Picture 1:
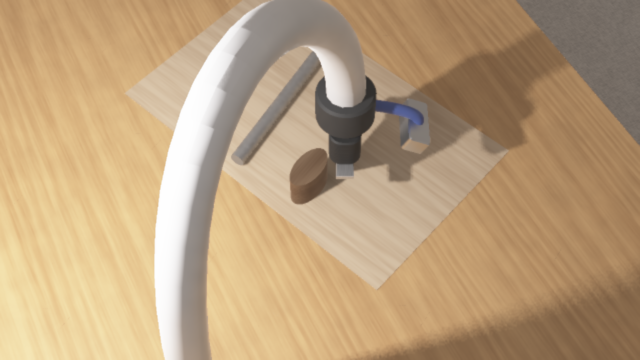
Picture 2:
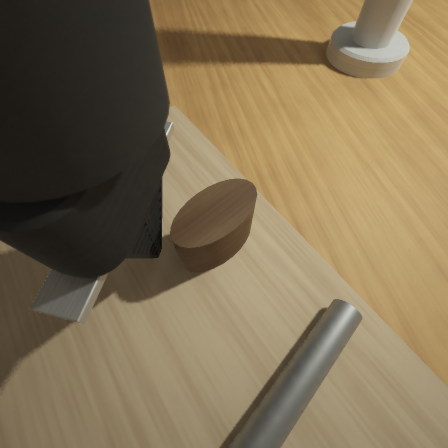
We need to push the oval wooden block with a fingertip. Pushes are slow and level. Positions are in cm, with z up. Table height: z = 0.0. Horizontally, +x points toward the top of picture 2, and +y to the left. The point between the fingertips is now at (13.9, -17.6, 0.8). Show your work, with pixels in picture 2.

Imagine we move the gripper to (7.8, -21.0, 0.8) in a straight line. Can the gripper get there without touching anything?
Path of the gripper's tip: (150, 251) to (193, 344)
Height above the table: 0.8 cm to 0.8 cm
After 1.5 cm, a finger hits the oval wooden block at (170, 227).
Answer: No.
